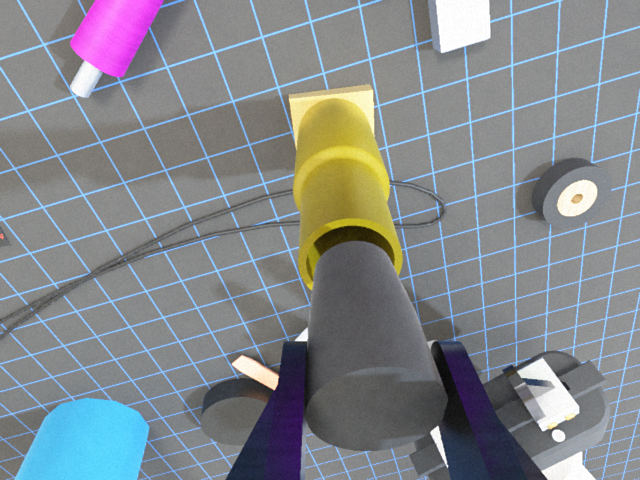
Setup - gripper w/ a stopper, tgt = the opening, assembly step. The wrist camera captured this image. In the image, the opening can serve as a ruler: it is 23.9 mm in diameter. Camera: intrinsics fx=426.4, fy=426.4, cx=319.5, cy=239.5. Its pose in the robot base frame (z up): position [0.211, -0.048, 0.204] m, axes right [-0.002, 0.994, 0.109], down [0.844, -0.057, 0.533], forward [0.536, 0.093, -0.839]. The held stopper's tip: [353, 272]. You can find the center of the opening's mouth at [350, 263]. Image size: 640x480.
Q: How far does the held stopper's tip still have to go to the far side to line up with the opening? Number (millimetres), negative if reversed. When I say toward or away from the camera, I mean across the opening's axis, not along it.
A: +4.1
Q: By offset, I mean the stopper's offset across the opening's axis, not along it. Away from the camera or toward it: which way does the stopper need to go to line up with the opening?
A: away
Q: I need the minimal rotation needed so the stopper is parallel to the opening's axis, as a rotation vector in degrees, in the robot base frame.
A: [2, -2, 0]
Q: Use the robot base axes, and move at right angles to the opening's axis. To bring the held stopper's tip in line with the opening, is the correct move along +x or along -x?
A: +x
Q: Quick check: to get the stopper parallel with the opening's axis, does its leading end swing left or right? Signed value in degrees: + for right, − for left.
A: +1.3
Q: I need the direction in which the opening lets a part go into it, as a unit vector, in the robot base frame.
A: [-0.01, 0.10, -1.00]
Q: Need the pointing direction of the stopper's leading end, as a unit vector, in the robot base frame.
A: [-0.05, 0.07, -1.00]
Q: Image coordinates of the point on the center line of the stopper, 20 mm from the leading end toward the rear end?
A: [363, 334]
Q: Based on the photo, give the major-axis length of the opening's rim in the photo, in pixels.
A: 89
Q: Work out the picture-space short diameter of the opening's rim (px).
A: 71
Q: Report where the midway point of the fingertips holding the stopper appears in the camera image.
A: [368, 352]
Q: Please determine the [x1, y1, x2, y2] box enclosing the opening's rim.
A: [306, 225, 394, 297]
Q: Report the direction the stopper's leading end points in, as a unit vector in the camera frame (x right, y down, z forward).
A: [-0.04, -0.57, 0.82]
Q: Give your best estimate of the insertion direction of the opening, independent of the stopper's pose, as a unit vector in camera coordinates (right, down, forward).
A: [-0.01, -0.54, 0.84]
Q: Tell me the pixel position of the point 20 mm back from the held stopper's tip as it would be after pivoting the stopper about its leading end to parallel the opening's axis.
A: [361, 331]
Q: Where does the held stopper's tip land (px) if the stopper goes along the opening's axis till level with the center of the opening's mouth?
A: [350, 250]
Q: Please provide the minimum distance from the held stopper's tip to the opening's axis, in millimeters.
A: 4.1
